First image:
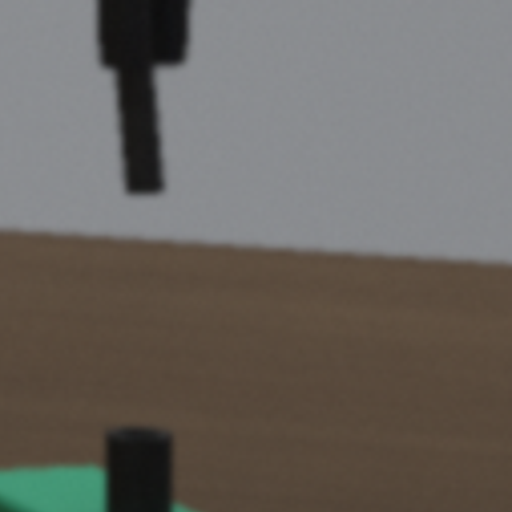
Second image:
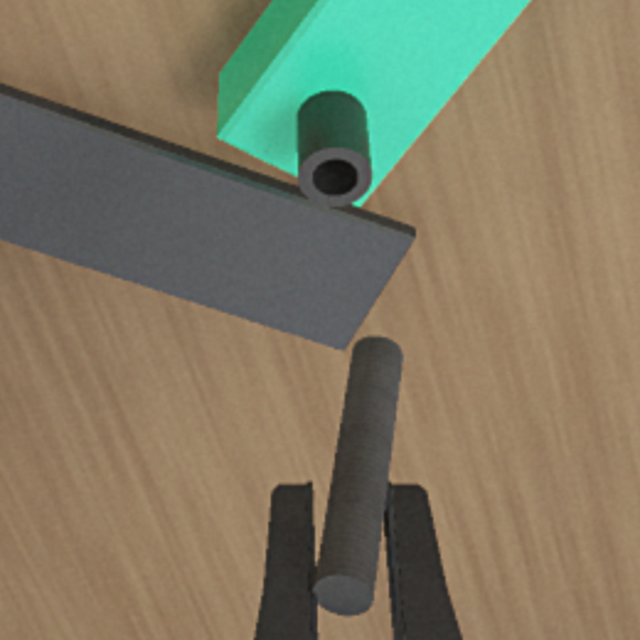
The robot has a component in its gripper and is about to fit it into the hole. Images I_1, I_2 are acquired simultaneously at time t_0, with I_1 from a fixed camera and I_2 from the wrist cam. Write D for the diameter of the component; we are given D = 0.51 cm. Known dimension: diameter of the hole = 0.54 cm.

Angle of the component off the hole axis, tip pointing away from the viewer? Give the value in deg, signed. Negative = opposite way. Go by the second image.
+1

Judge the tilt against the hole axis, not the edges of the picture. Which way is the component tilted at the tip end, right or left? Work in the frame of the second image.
Right

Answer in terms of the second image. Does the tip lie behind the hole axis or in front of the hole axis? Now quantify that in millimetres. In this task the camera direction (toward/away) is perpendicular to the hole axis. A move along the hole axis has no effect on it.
In front, 1 mm

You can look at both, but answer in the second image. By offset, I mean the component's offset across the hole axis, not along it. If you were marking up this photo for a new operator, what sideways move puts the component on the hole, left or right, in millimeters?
Left, 3 mm

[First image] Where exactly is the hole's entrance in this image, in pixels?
[139, 432]

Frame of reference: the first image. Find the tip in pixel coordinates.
[144, 190]

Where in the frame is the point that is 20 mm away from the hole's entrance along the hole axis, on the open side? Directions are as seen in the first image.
[140, 274]

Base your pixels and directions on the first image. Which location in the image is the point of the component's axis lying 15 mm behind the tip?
[135, 75]

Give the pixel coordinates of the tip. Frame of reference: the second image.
[377, 355]

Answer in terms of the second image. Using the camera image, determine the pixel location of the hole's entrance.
[335, 177]

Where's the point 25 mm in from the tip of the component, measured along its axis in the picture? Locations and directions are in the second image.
[348, 559]

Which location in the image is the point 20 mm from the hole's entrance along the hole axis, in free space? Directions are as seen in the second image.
[342, 295]

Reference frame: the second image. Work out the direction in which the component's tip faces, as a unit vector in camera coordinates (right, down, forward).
[0.16, -0.51, 0.84]

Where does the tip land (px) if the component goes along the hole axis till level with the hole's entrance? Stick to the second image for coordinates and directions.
[361, 168]

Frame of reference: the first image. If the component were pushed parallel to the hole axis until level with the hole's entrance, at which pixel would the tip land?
[142, 428]
